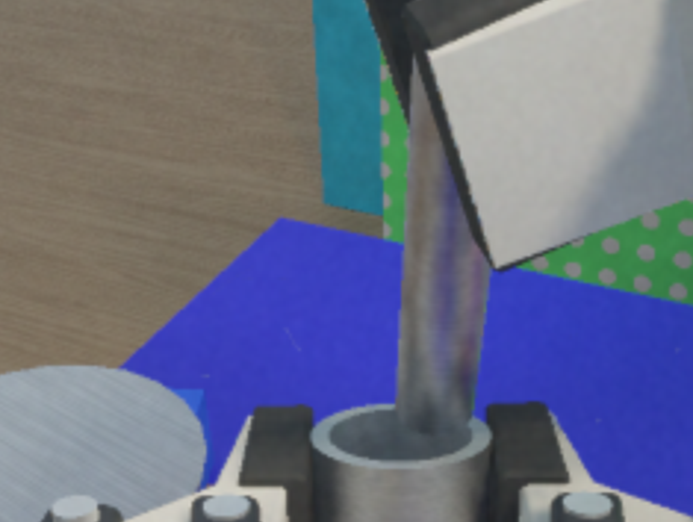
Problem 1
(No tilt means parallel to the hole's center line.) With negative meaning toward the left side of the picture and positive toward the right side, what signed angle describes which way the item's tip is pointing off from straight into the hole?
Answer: -3°
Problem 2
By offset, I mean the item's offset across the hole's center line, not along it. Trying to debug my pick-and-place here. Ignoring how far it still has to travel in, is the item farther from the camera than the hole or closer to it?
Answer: Farther
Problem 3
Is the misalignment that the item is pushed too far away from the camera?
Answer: Yes
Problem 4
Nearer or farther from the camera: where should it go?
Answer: nearer
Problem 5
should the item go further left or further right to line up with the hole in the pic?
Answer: further left
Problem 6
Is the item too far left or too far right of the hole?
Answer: right
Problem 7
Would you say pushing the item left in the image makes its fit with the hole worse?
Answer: No
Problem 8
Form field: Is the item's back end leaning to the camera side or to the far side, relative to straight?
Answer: The back end leans 27° to the camera side.
